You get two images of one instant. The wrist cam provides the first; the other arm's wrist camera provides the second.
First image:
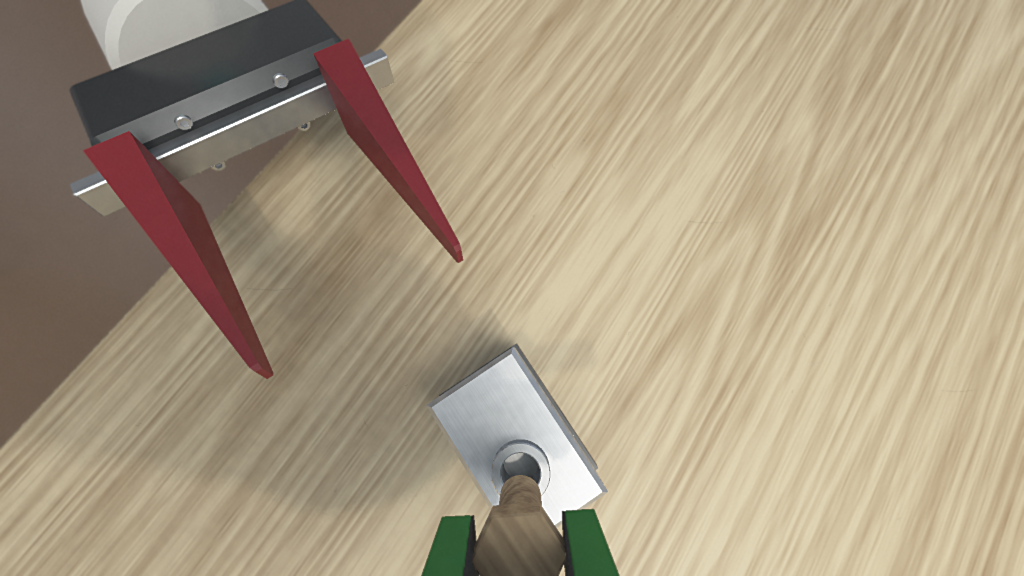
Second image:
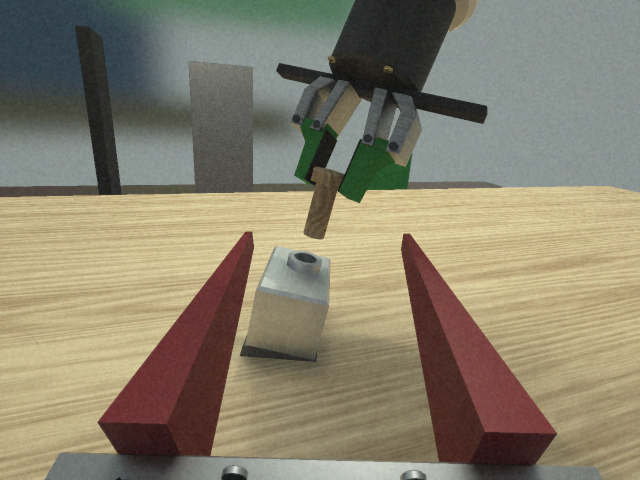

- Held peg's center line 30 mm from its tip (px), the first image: [519, 539]
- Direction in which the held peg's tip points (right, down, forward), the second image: [-0.26, 0.92, 0.29]
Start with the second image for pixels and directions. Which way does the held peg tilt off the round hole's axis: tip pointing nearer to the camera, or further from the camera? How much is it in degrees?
Nearer, 2.8°
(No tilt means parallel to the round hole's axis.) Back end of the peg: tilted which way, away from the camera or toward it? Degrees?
Away from the camera, 2.8°
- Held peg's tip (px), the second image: [313, 235]
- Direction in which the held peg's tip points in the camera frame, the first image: [0.03, 0.08, 1.00]
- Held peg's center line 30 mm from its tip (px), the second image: [326, 187]
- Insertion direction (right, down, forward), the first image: [0.03, 0.13, 0.99]
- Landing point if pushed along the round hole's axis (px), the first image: [521, 483]
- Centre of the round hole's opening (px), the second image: [305, 257]
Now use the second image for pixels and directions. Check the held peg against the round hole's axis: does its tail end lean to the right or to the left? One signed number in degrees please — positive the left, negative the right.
-1.6
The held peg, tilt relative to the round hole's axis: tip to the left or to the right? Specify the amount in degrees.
Left, 1.6°
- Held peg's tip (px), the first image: [520, 496]
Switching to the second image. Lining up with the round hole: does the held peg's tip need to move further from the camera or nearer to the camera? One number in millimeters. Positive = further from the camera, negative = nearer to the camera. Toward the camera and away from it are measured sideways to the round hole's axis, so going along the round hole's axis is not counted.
-2.8
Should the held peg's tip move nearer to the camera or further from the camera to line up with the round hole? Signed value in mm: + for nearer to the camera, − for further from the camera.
2.8
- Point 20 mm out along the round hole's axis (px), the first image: [519, 490]
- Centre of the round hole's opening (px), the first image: [520, 473]
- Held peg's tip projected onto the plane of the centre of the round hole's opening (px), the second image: [308, 256]
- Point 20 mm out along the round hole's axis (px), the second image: [312, 227]
